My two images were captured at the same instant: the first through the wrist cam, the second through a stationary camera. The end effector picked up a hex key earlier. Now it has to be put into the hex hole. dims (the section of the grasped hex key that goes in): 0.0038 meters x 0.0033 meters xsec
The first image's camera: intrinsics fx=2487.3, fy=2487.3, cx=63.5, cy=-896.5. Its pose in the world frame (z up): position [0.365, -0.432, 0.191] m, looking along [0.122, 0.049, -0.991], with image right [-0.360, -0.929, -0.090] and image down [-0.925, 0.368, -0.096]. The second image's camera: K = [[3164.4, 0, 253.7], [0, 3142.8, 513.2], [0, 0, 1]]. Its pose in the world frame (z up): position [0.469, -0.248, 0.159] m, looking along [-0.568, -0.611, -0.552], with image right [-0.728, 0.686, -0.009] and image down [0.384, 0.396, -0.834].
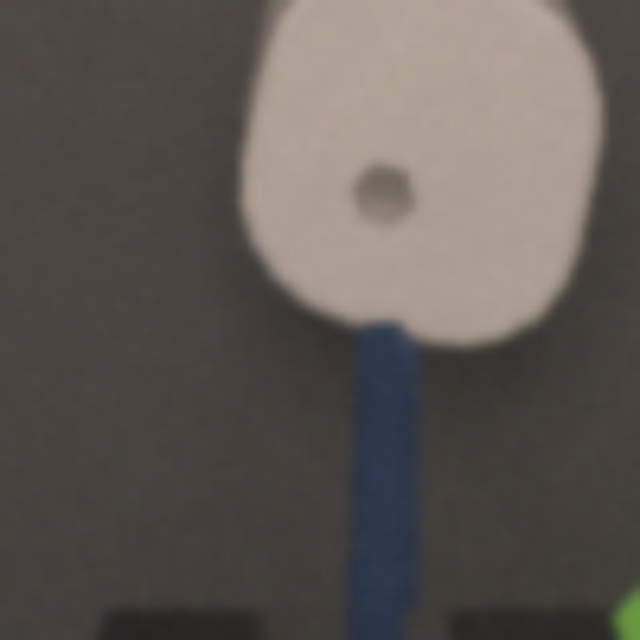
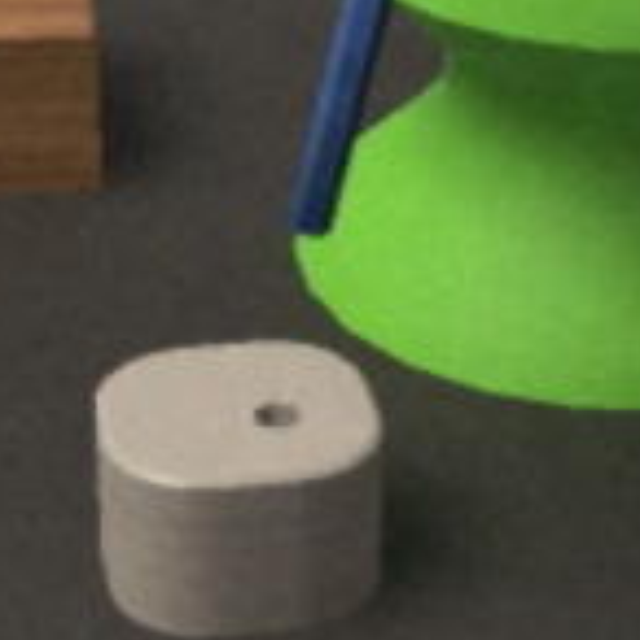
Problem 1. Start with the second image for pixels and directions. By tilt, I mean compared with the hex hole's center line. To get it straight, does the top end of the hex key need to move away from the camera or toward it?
Toward
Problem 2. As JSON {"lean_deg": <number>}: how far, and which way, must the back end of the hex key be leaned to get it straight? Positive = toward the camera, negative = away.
{"lean_deg": 2.4}
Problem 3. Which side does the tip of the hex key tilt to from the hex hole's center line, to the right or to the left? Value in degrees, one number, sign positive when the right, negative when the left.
-13.1
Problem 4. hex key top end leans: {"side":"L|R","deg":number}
{"side":"R","deg":13.1}
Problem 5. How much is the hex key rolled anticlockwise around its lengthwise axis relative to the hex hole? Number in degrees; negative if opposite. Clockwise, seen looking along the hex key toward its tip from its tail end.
15.2
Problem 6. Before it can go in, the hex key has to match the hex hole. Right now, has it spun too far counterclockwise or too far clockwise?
counterclockwise
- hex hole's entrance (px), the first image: [384, 195]
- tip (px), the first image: [386, 342]
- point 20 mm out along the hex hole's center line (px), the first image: [396, 309]
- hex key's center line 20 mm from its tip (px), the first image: [382, 579]
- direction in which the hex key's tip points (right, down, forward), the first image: [0.14, -0.13, 0.98]
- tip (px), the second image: [308, 229]
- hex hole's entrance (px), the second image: [277, 415]
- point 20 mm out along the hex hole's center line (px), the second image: [276, 211]
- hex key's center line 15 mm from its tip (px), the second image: [350, 67]
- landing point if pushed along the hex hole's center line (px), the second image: [308, 412]
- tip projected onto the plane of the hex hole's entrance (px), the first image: [376, 236]
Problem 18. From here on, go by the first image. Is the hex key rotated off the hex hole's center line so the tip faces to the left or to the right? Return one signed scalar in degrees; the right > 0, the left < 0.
4.0
